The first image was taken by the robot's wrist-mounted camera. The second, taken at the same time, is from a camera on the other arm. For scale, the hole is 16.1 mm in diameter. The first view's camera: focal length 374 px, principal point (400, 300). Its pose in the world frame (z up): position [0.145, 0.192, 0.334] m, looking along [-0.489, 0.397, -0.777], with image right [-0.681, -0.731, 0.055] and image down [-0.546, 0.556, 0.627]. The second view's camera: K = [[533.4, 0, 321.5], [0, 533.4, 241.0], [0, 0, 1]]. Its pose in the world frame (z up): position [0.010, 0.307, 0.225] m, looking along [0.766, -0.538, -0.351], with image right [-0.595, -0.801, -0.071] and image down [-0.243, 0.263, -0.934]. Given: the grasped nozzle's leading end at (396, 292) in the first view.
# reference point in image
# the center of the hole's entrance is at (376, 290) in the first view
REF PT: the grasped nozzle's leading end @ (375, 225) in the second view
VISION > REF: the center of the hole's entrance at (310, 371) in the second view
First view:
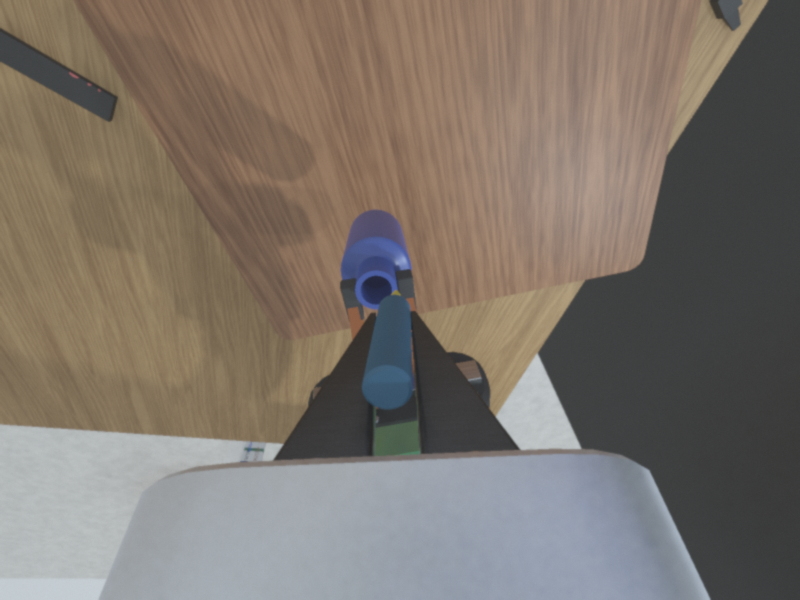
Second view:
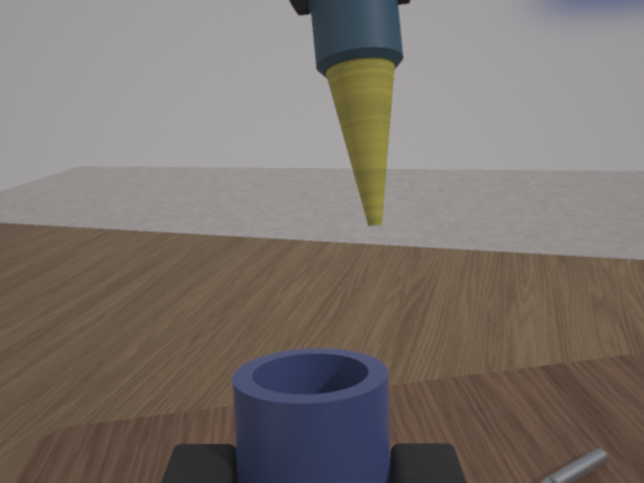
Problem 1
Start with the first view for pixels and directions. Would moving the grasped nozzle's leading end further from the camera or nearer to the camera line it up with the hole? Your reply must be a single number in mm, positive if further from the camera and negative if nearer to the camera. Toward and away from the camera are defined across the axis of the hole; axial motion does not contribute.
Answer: 6.7
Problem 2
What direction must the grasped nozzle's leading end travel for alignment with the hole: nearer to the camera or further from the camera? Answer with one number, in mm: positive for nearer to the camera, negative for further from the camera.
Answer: -6.7
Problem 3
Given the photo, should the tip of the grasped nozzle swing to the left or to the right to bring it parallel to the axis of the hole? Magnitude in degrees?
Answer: Left, 4.1 deg
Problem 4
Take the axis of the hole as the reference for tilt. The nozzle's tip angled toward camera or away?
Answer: away
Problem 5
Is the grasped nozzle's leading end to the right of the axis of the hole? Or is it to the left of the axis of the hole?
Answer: Right
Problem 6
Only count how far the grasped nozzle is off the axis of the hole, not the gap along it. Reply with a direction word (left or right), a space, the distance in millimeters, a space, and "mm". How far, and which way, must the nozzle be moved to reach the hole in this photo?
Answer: left 9.4 mm
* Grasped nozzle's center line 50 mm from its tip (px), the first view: (391, 337)
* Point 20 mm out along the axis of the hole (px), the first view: (376, 307)
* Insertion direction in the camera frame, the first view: [-0.06, -0.41, 0.91]
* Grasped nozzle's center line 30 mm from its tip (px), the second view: (355, 20)
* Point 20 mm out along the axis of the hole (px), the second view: (304, 228)
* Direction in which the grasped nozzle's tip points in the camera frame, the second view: [0.10, 1.00, -0.01]
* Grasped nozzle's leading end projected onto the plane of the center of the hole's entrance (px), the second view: (378, 356)
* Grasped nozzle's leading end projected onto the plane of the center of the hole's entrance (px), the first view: (394, 276)
